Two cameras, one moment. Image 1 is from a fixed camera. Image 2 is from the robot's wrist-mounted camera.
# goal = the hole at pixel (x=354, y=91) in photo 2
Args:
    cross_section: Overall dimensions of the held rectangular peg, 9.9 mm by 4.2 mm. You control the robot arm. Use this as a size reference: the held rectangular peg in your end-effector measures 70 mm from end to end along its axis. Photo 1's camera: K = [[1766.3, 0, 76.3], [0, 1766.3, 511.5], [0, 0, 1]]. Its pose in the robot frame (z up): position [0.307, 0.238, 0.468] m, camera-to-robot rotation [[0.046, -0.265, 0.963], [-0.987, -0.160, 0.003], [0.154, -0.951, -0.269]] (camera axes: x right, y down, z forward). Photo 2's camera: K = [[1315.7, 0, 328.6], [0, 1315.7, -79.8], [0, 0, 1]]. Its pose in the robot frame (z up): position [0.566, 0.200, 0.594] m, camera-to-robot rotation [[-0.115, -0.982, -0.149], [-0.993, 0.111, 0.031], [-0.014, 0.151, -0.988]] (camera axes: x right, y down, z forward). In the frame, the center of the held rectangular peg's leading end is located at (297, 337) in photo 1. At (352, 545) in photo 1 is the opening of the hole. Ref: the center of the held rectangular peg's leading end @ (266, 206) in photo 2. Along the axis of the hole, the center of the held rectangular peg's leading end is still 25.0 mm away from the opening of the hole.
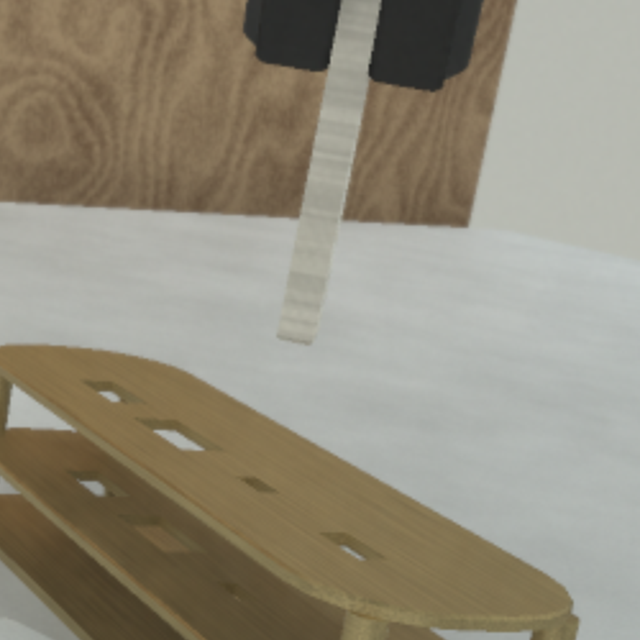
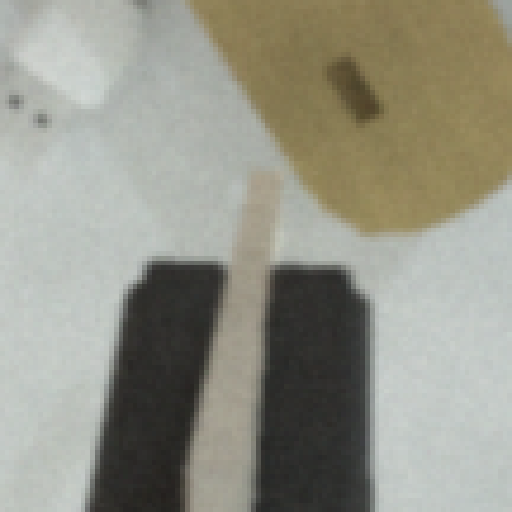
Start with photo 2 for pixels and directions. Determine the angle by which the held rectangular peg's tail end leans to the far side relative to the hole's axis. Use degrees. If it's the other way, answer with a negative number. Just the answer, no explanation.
-1
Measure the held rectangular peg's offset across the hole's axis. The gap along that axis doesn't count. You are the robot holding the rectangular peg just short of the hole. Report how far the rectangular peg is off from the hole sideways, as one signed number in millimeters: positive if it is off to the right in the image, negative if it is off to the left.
-10.6 mm
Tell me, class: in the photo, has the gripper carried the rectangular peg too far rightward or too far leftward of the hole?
It has carried it too far leftward.
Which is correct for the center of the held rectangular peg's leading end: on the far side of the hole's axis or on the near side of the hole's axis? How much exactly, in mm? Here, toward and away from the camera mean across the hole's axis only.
Far side, 8.6 mm
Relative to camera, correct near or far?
Near
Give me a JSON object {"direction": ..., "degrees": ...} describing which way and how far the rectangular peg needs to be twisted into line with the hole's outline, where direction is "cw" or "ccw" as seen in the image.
{"direction": "ccw", "degrees": 33}
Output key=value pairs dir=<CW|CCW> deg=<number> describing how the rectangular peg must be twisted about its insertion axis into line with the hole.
dir=CCW deg=33
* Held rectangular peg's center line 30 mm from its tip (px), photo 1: (350, 70)
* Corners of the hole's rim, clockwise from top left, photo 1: (317, 532), (347, 533), (389, 560), (358, 559)
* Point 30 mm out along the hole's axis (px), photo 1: (403, 303)
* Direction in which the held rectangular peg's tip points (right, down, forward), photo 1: [-0.16, 0.95, 0.25]
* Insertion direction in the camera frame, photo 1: [-0.15, 0.95, 0.27]
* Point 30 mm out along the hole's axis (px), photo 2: (355, 160)
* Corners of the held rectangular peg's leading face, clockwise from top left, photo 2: (254, 171), (279, 172), (277, 240), (252, 239)
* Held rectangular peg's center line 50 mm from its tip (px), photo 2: (234, 404)
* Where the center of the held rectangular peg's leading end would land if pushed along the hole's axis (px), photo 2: (276, 142)
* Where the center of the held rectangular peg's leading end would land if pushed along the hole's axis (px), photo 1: (257, 544)
